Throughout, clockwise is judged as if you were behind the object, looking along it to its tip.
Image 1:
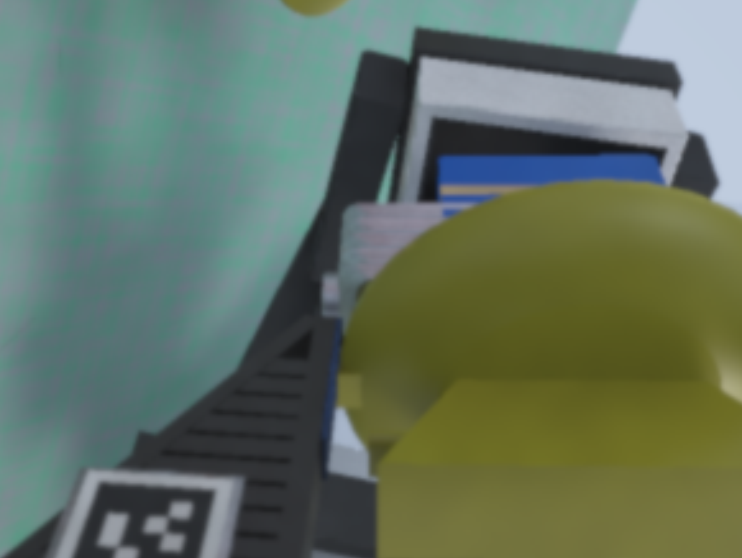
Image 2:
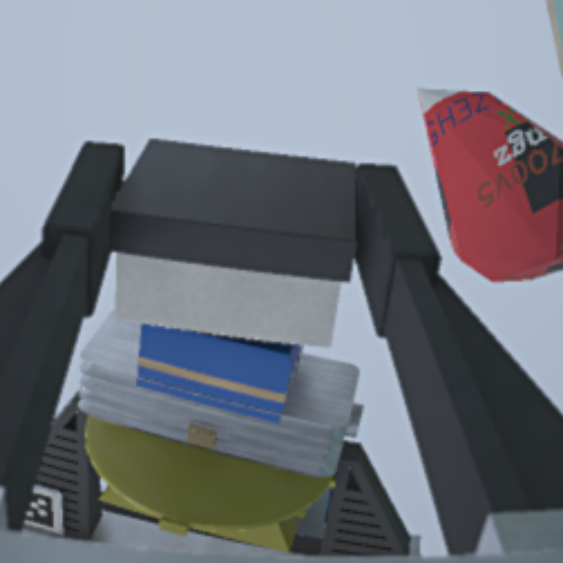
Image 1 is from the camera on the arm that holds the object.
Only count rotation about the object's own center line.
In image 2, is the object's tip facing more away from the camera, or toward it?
toward
